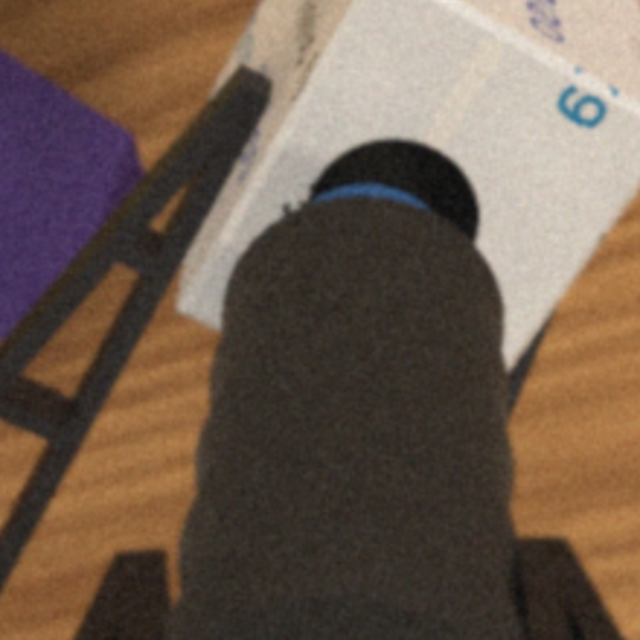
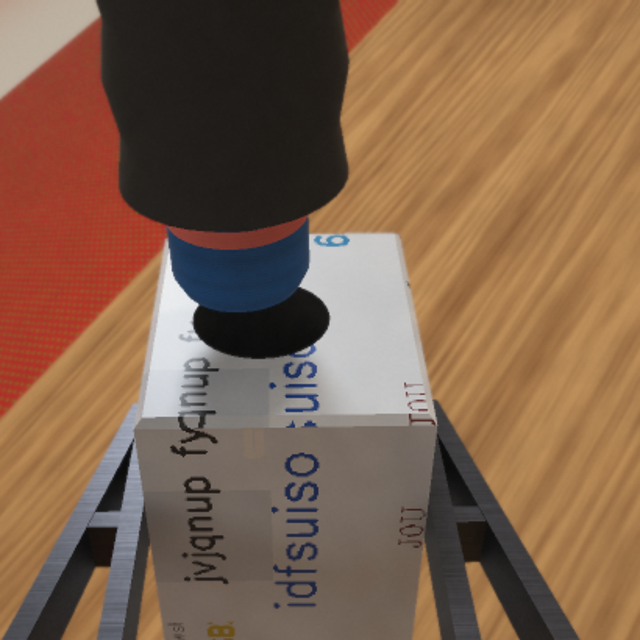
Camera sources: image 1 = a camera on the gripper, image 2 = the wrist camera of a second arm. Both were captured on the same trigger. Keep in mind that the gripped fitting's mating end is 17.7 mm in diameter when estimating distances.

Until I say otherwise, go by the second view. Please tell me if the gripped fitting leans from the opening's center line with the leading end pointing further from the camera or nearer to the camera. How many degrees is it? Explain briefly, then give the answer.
If it were straight, the gripped fitting would be seen about 58° from end-on
It's seen about 57° from end-on
Its tail end leans 58 - 57 = 1° nearer to the camera, so its leading end points further from the camera
Final answer: 1° further
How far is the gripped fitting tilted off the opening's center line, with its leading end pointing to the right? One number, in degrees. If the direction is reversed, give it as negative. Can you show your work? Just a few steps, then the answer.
Leading end at (242, 278)
30 mm back along its center line: (223, 45)
If it were straight, that would be at (231, 43)
The difference has a component of 7.6 px to the left
At about 9.14 px/mm, that's 7.6 / 9.14 = 0.8 mm
Its tail end leans asin(0.8 / 30) = 2° that way, so its leading end points to the right
Final answer: 2
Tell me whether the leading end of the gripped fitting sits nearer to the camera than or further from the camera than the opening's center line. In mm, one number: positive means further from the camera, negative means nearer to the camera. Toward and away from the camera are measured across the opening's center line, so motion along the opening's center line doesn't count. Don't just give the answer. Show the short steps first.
The second view: leading end at (242, 278), opening at (261, 317)
The first view: leading end at (367, 254), opening at (392, 220)
Let g be the gap along the axis, d the offset away from the second view's camera, and s the offset to the right in the second view
s ≈ -2.3 mm
In the second view it looks 5.2 mm out along the axis: 0.83 g + 0.56 d + 0.01 s = 5.2
In the first view it looks 3.3 mm out along the axis: 0.45 g - 0.78 d + 0.44 s = 3.3
Solving: g = 7.2 mm, d = -1.4 mm
Final answer: -1.4
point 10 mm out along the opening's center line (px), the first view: (394, 265)
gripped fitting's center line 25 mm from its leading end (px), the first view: (360, 381)
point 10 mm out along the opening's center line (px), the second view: (259, 253)
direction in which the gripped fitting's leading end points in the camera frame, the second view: [0.04, 0.75, 0.66]
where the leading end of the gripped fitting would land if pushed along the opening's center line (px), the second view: (244, 324)
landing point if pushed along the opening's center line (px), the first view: (366, 222)
